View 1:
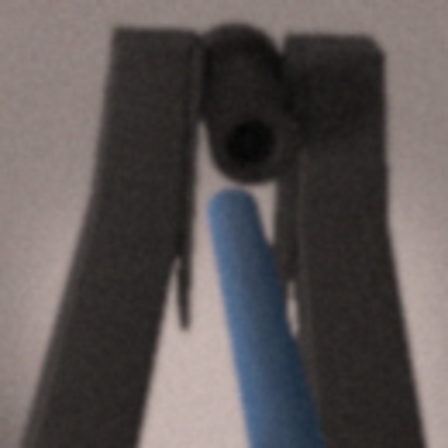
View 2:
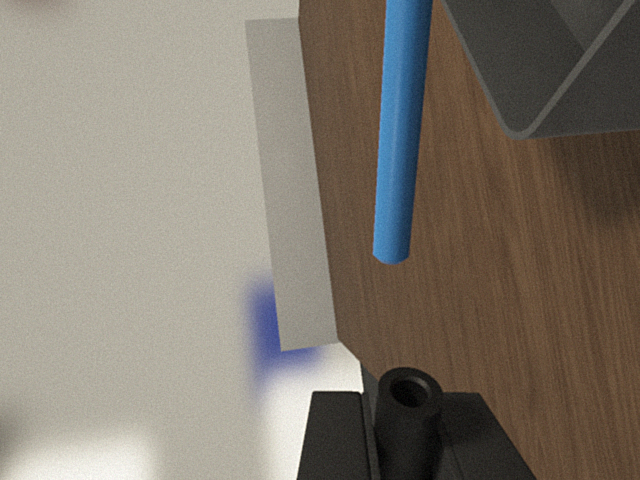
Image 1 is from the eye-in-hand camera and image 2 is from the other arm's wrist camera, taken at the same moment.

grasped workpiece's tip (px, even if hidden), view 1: (232, 207)
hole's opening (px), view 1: (253, 145)
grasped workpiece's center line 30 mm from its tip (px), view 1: (269, 371)
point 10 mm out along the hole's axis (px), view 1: (264, 185)
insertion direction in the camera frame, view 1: [0.05, -0.29, 0.96]
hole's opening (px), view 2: (410, 390)
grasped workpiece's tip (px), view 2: (390, 259)
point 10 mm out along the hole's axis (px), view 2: (418, 340)
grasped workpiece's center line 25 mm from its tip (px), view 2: (405, 55)
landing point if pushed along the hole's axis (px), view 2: (378, 375)
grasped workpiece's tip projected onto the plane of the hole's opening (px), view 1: (214, 118)
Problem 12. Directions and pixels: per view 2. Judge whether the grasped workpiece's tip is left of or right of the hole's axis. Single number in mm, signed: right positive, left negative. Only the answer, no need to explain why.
-5.1
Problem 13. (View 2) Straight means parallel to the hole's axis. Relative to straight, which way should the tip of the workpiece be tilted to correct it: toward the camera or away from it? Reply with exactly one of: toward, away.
away
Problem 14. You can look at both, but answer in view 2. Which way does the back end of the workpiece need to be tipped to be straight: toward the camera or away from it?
The back end needs to be tipped toward the camera.
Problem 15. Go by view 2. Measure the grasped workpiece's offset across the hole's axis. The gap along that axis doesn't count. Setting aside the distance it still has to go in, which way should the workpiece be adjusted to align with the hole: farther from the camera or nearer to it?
Nearer
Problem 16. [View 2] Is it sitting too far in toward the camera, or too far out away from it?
Too far out away from it
